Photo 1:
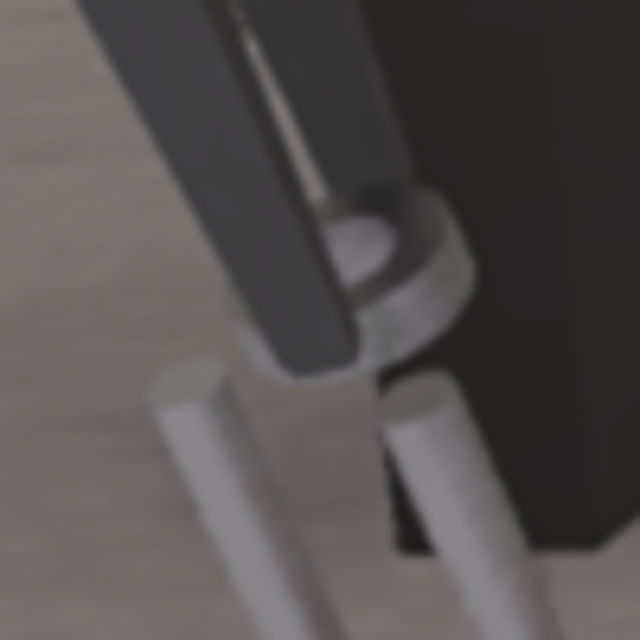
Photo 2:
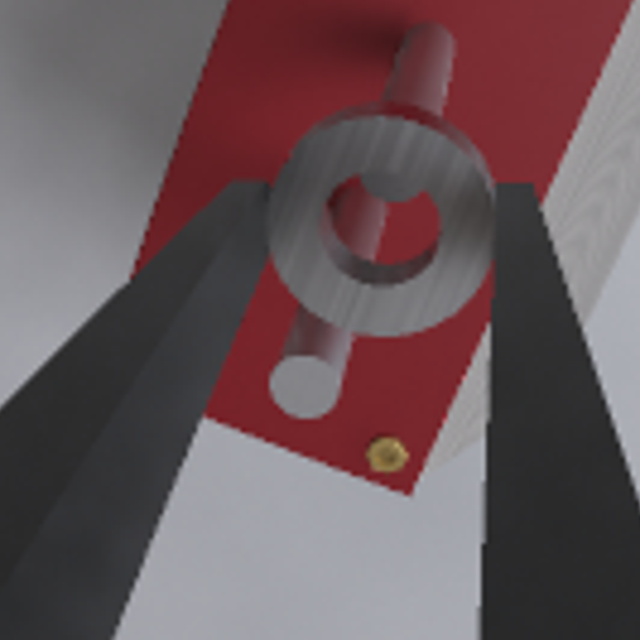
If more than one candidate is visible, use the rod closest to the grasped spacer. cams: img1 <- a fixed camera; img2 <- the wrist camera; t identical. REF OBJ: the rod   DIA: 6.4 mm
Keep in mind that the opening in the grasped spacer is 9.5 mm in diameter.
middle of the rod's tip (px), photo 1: x=415, y=398
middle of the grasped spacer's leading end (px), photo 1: x=361, y=313
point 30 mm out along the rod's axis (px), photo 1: x=268, y=68
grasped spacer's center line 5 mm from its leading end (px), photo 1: x=337, y=258
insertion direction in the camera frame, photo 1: [0.34, 0.72, 0.61]
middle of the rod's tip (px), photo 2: x=394, y=167
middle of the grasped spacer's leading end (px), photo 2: x=386, y=208
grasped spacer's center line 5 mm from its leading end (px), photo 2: x=380, y=228
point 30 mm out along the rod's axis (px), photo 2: x=358, y=291
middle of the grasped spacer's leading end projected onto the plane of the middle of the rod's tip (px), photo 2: x=394, y=179
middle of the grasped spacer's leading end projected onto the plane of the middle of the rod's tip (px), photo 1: x=401, y=401

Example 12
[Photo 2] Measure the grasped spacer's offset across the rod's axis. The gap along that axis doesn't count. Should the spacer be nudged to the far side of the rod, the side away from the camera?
No

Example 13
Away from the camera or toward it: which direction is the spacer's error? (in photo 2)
Away from the camera.

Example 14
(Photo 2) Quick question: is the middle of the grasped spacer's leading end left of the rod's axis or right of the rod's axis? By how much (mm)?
0 mm
